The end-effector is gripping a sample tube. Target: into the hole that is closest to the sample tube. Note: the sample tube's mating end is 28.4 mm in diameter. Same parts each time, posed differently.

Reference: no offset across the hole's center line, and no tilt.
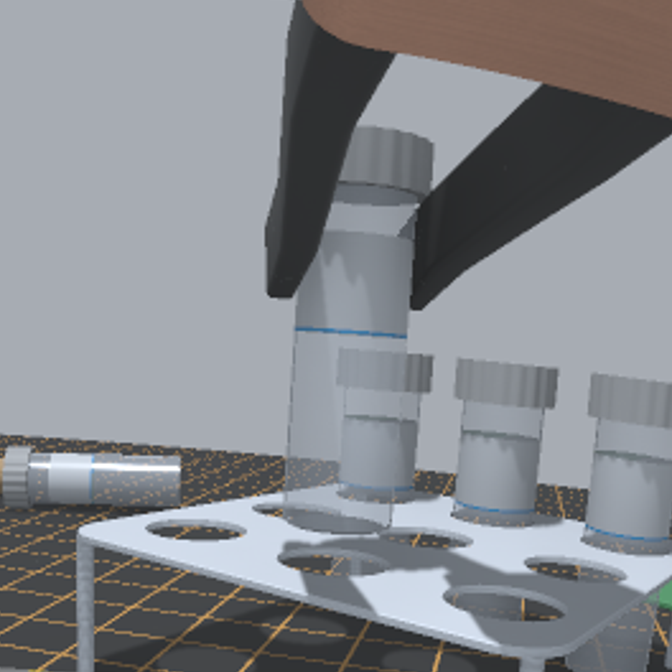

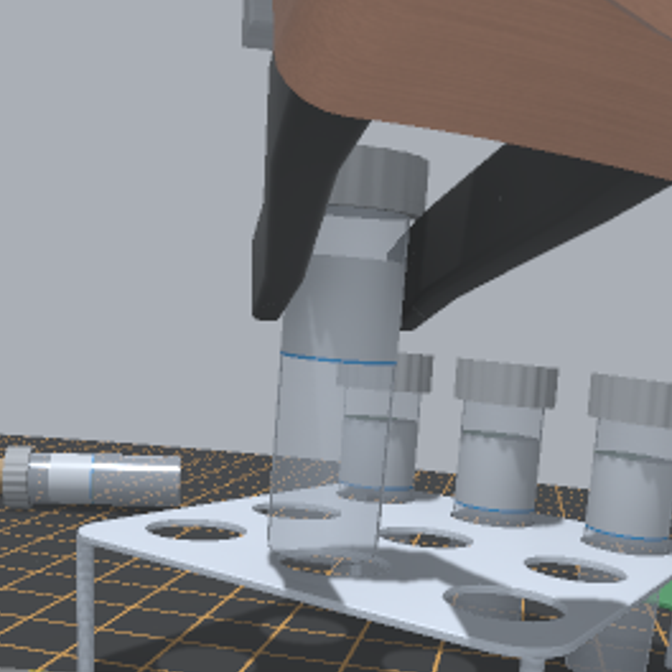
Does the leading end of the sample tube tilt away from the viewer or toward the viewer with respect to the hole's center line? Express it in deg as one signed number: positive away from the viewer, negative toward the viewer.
3

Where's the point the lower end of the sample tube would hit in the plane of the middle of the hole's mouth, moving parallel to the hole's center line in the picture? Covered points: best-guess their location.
(320, 565)

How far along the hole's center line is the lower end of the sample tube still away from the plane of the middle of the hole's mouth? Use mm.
3.9 mm

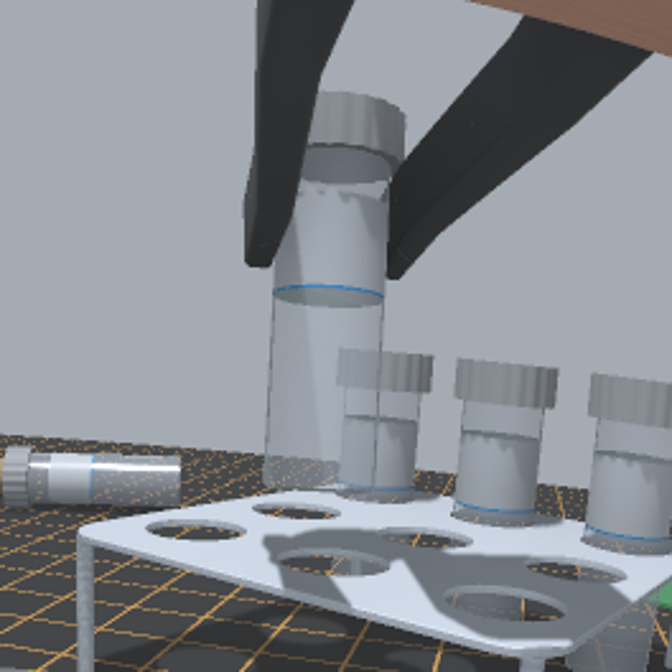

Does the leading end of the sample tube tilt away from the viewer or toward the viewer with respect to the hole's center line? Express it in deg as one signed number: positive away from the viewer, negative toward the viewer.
-7

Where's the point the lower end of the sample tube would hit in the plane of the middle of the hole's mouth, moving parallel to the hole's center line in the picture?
(313, 563)

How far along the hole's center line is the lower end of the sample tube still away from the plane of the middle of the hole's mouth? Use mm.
19.3 mm

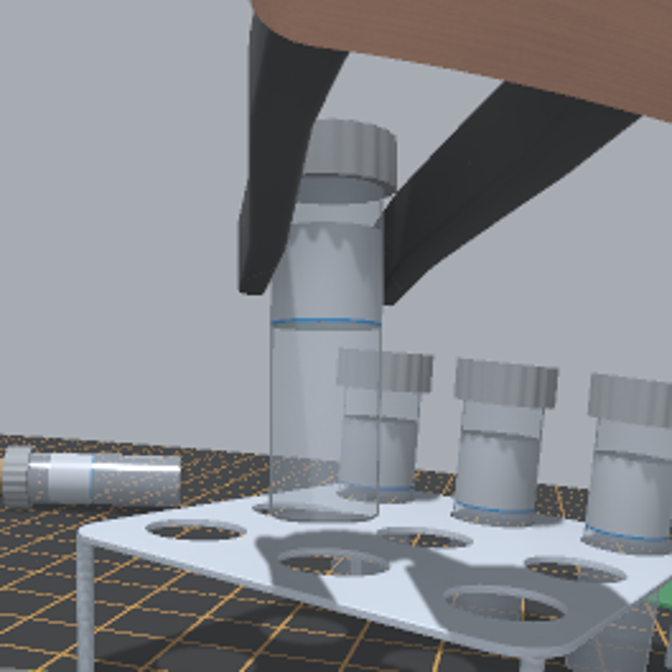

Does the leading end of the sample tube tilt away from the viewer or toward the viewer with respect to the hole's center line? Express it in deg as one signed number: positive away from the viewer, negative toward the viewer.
-4

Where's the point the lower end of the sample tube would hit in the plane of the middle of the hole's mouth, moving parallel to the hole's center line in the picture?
(320, 561)

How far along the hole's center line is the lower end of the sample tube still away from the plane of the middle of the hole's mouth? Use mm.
11.7 mm

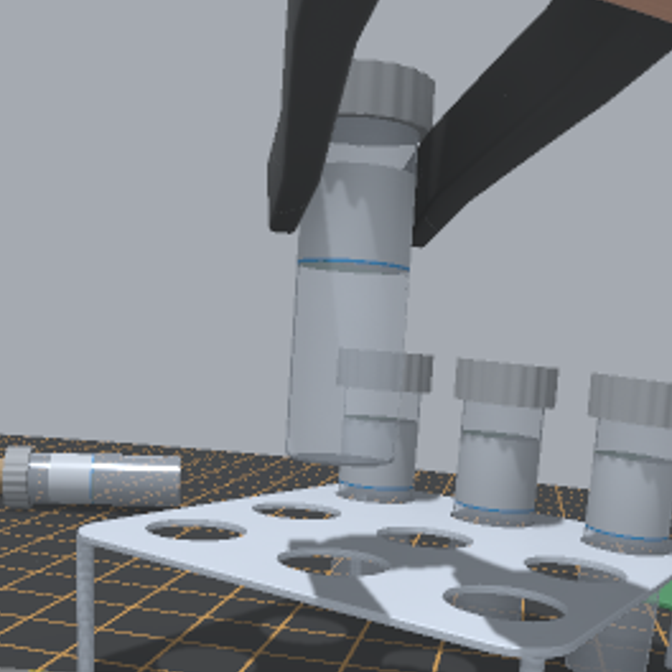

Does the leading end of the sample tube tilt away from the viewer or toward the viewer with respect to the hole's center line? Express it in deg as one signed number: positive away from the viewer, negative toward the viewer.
0

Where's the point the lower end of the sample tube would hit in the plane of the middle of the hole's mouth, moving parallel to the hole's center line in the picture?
(332, 561)

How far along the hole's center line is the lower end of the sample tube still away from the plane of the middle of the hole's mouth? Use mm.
26.9 mm

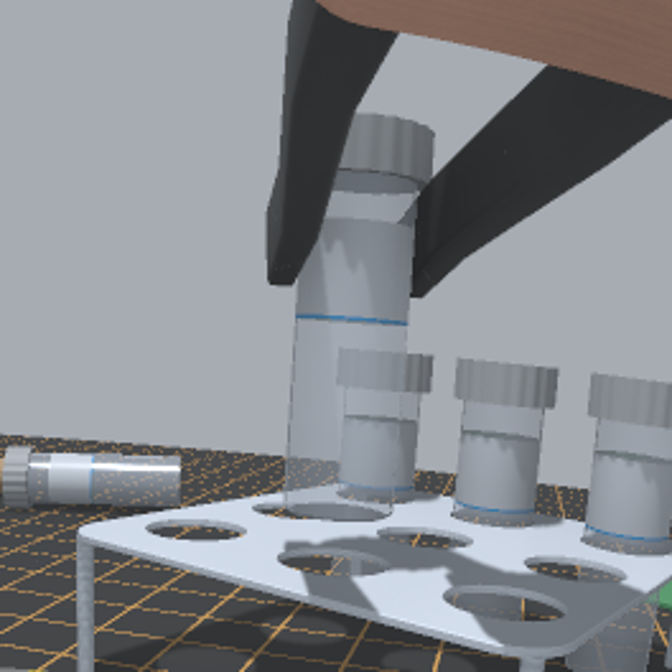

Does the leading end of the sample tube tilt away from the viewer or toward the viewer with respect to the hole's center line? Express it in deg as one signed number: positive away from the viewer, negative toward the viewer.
0

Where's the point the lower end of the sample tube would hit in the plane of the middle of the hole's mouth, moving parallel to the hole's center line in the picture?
(333, 561)

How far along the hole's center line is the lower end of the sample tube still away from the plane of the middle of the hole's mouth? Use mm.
13.2 mm

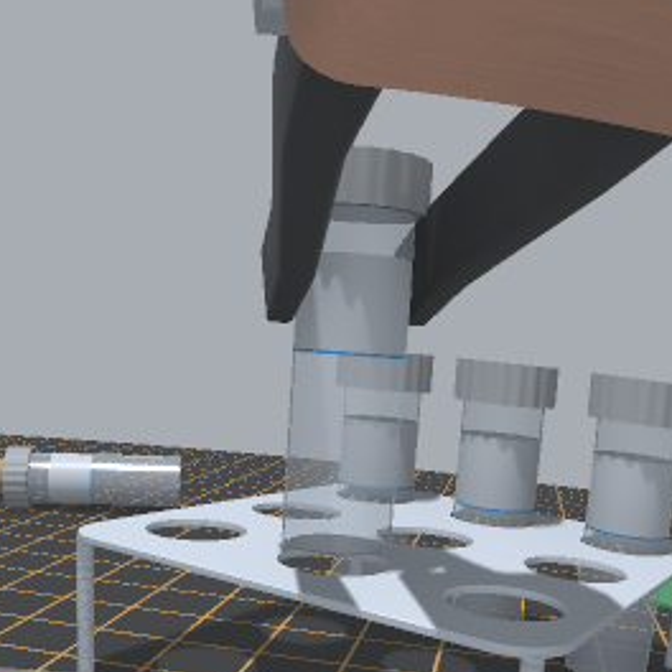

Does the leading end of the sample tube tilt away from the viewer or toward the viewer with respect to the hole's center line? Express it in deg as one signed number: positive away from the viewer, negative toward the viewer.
0

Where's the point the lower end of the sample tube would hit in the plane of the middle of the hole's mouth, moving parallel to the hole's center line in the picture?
(334, 561)

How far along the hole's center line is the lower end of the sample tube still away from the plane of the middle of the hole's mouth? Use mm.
4.7 mm

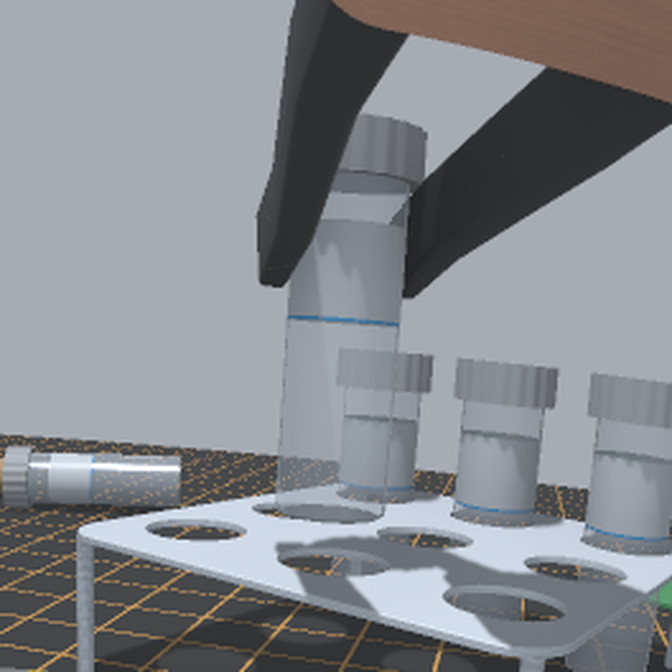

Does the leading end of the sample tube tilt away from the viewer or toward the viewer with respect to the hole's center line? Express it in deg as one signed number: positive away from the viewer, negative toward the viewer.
0

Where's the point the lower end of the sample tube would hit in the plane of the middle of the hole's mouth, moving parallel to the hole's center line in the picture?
(326, 561)

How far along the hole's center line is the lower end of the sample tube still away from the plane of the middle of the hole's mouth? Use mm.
12.7 mm
